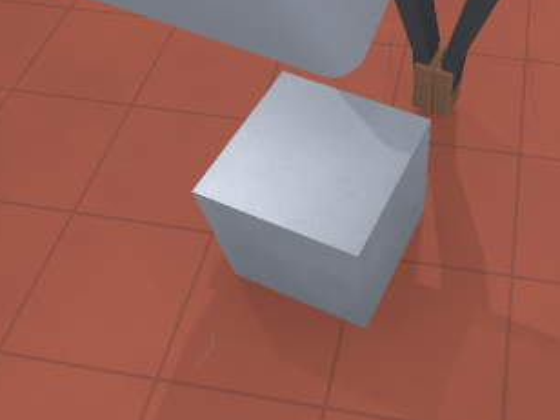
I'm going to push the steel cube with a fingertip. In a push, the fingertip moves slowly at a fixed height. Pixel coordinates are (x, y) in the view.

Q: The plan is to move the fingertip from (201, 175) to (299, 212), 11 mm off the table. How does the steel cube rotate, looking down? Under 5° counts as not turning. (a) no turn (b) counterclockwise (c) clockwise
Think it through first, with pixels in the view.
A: In the view, it goes mostly right.
The center of mass is at (325, 202). Projected to the push's height, it's at (329, 224).
The push's line passes through the center of mass.
Pushing right, through the center of mass, slides it with almost no turn.
Answer: a
